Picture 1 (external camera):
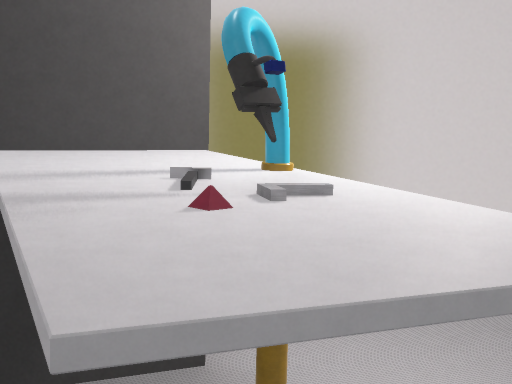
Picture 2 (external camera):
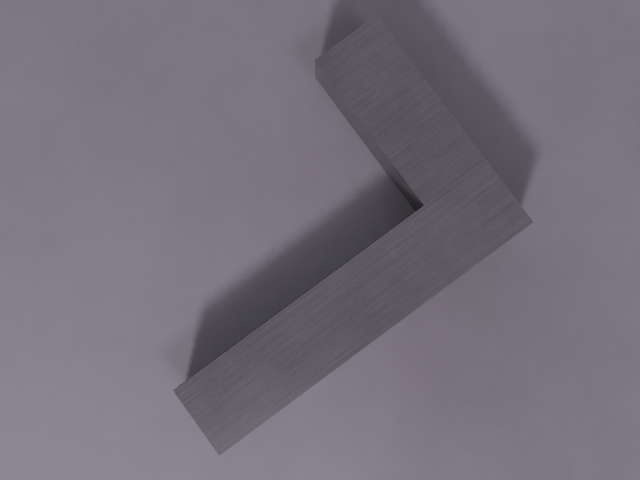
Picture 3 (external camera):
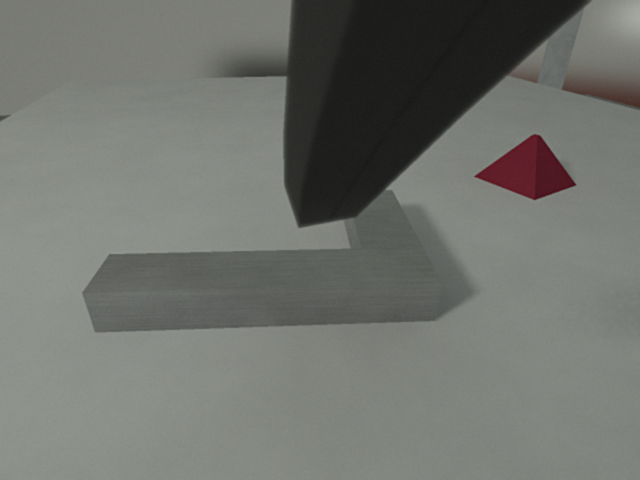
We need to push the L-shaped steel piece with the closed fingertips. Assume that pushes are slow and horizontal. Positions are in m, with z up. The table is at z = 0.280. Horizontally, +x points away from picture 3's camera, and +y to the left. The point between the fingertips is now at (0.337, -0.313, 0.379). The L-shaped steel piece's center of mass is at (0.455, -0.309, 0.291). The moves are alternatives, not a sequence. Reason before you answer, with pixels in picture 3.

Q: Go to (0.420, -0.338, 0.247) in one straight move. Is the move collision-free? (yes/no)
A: Path of the gripper's tip: (318, 205) to (369, 385)
Height above the table: 0.099 m to -0.033 m
After 0.116 m, a finger hits the table at (366, 374).
Answer: no

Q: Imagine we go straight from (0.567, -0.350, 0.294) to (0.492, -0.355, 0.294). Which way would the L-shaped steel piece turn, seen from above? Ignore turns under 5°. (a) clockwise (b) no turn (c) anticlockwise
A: Center of mass: (309, 266)
Path: (369, 177) to (392, 227)
Looking along the push, its line passes 0.048 m left of the center of mass.
Pushing on the left turns it clockwise.
Answer: a

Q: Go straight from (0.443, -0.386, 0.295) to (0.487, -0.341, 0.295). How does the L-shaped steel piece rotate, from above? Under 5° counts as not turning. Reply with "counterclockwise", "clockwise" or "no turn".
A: Center of mass: (309, 266)
Path: (474, 273) to (368, 227)
Looking along the push, its line passes 0.045 m right of the center of mass.
Pushing on the right turns it counterclockwise.
Answer: counterclockwise

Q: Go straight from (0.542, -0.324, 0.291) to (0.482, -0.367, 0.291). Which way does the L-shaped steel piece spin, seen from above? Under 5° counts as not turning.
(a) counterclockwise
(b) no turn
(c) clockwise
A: Center of mass: (309, 266)
Path: (334, 194) to (417, 240)
Looking along the push, its line passes 0.063 m left of the center of mass.
Pushing on the left turns it clockwise.
Answer: c

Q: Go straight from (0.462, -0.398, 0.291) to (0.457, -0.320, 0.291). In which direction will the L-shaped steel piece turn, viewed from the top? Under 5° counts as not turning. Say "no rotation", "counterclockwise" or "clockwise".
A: Center of mass: (309, 266)
Path: (485, 260) to (332, 263)
Looking along the push, its line passes 0.001 m right of the center of mass.
That leaves almost no lever to turn it.
Answer: no rotation

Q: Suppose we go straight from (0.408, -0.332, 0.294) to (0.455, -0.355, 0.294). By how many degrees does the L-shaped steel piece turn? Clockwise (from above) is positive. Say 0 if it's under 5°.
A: Center of mass: (309, 266)
Path: (365, 325) to (403, 261)
Looking along the push, its line passes 0.041 m right of the center of mass.
Pushing on the right turns it counterclockwise.
Answer: -18

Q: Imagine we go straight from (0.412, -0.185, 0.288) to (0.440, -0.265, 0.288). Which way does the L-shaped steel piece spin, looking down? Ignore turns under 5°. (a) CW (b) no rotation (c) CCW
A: Center of mass: (309, 266)
Path: (2, 326) to (215, 288)
The line of the push goes through the center of mass.
That leaves almost no lever to turn it.
Answer: b
